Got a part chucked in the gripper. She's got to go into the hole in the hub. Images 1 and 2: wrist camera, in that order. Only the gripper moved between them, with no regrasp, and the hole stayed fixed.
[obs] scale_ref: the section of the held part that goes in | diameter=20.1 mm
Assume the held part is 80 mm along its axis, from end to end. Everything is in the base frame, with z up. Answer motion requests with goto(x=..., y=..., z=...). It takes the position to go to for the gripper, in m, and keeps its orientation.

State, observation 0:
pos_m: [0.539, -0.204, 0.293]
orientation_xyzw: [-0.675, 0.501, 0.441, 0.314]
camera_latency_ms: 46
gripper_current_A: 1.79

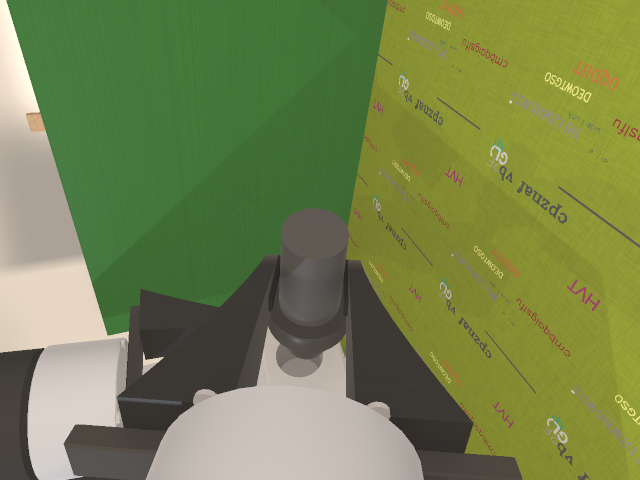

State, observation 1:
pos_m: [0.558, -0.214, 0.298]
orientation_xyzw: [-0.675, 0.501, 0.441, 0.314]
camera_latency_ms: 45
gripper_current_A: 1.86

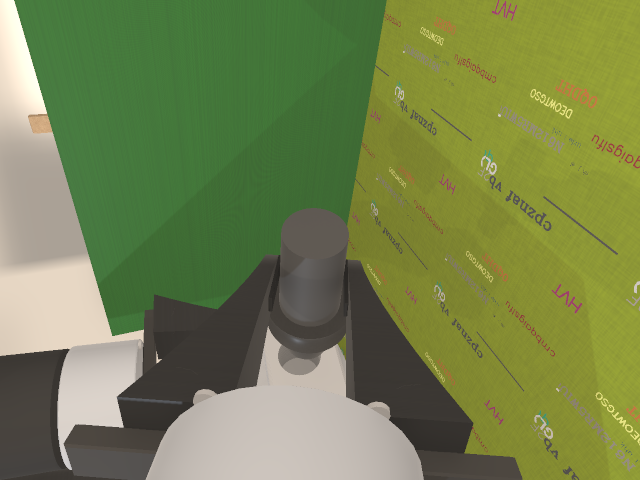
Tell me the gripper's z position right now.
0.298
